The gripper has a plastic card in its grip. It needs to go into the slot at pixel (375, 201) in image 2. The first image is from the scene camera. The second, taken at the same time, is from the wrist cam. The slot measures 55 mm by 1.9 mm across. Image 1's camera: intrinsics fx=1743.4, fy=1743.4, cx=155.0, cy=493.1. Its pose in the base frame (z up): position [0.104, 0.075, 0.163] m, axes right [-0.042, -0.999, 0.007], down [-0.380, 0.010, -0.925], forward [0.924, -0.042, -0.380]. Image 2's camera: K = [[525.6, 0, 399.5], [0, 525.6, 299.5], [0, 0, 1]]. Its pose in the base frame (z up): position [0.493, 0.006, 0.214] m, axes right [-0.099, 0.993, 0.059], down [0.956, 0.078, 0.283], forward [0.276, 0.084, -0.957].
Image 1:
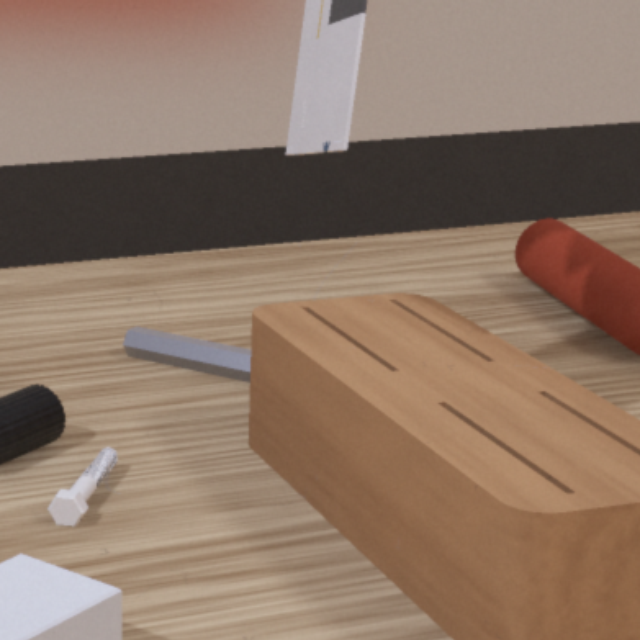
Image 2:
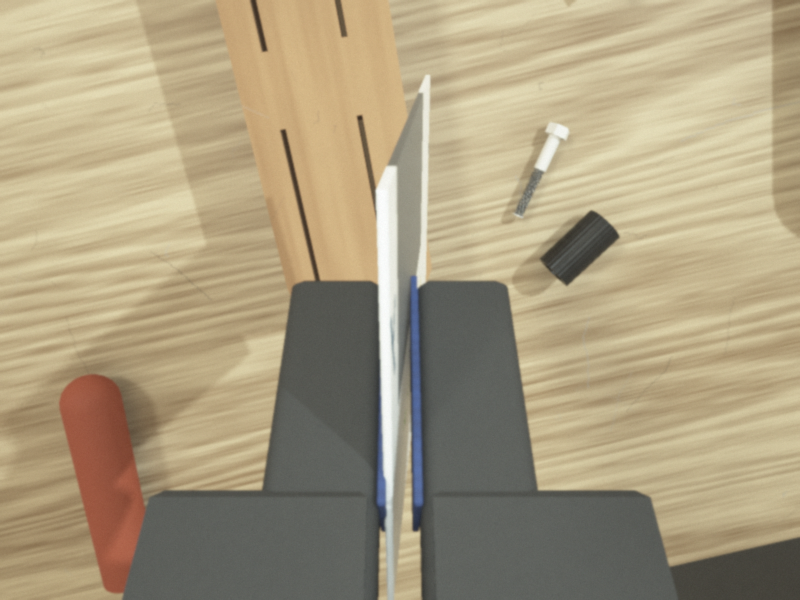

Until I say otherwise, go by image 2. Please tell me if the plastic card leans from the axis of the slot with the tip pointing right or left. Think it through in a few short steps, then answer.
Tip at (425, 193)
50 mm back along its center line: (411, 286)
If it were straight, that would be at (459, 221)
The difference has a component of 45.6 px left
At about 6.24 px/mm, that's 45.6 / 6.24 = 7.3 mm
Its tail end leans asin(7.3 / 50) = 8° that way, so its tip points right
=> Right
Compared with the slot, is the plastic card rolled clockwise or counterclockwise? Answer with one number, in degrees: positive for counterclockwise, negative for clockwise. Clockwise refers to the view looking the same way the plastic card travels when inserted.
-10
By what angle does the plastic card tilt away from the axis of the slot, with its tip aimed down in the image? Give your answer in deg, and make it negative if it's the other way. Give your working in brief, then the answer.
Tip at (425, 193)
50 mm back along its center line: (411, 286)
If it were straight, that would be at (459, 221)
The difference has a component of 66.1 px down in the image
At about 6.17 px/mm, that's 66.1 / 6.17 = 10.7 mm
Its tail end leans asin(10.7 / 50) = 12° that way, so its tip points up in the image
=> -12
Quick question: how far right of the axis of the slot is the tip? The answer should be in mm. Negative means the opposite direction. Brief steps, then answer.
Tip at (425, 193), slot at (375, 201)
Gap along the axis ≈ 46.6 mm
Pushed straight in, it lands at (410, 180)
Its miss has a component of 35.3 px right
Scale that way ≈ 3.0 px/mm
Offset = 35.3 / 3.0 = 11.8 mm
=> 11.8
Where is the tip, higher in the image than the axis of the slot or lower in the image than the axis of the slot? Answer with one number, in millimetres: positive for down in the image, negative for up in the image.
-6.6
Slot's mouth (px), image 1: (347, 337)
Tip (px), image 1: (314, 153)
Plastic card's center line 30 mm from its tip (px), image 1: (332, 20)
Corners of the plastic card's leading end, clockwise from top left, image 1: (286, 155), (341, 150), (345, 150), (290, 155)
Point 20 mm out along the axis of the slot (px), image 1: (351, 257)
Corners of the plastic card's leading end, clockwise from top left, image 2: (425, 81), (429, 81), (425, 285), (422, 285)
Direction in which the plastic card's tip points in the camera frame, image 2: [0.09, -0.48, 0.87]
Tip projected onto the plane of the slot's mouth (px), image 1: (306, 346)
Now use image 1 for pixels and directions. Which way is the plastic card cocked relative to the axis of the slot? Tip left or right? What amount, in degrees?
Left, 5°
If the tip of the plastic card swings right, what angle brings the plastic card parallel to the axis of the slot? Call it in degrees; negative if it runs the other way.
5
